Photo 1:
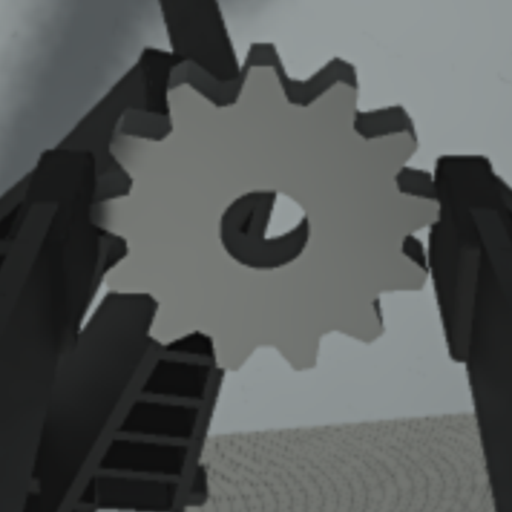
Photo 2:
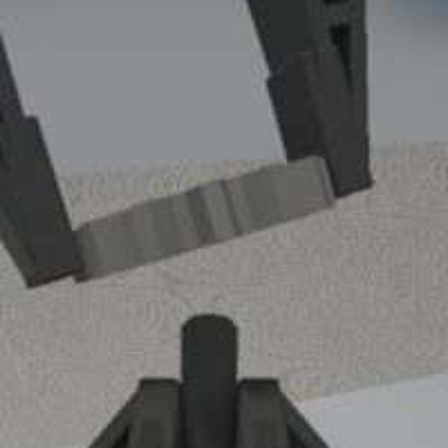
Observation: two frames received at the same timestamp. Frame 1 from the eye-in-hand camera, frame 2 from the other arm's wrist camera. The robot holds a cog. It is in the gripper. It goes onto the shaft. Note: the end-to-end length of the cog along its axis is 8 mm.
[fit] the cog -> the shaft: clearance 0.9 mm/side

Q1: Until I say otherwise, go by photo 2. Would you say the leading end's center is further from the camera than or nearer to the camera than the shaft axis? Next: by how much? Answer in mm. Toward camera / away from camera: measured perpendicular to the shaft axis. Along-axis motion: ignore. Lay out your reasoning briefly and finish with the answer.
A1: Photo 2: leading end at (205, 245), shaft at (209, 317)
Photo 1: leading end at (264, 201), shaft at (239, 174)
Let g be the gap along the axis, d the offset away from photo 2's camera, and s the offset to the right in photo 2
s ≈ -0.6 mm
In photo 2 it looks 12.1 mm out along the axis: 0.98 g + 0.21 d = 12.1
In photo 1 it looks 4.5 mm out along the axis: 0.66 g - 0.61 d + 0.43 s = 4.5
Solving: g = 11.4 mm, d = 4.5 mm
Answer: Further, 4.5 mm

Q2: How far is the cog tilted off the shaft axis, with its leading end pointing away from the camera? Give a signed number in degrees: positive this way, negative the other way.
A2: -9

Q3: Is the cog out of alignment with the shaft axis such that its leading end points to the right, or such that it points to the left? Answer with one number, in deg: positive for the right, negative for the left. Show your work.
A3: Leading end at (205, 245)
10 mm back along its center line: (188, 187)
If it were straight, that would be at (205, 185)
The difference has a component of 17.2 px to the left
At about 6.0 px/mm, that's 17.2 / 6.0 = 2.9 mm
Its back end leans asin(2.9 / 10) = 17° that way, so its leading end points to the right
Answer: 17

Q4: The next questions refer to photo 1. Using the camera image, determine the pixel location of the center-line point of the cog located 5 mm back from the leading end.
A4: (264, 218)

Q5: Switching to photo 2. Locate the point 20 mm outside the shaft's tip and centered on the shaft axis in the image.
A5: (209, 196)

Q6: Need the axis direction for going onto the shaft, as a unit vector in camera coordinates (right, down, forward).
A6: [0.00, 0.96, 0.29]

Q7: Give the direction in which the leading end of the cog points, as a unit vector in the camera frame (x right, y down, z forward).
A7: [0.28, 0.95, 0.14]

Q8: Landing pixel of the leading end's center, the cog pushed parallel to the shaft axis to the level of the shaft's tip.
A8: (205, 312)

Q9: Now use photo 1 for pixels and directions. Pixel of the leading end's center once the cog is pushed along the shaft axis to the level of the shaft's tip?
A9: (248, 149)
